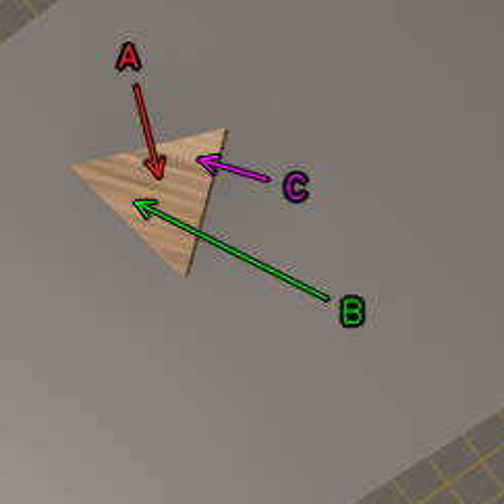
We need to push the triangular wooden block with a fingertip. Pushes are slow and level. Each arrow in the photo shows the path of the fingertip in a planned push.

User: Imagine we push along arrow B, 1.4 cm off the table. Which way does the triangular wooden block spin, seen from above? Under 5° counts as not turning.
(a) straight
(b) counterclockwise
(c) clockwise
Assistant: c
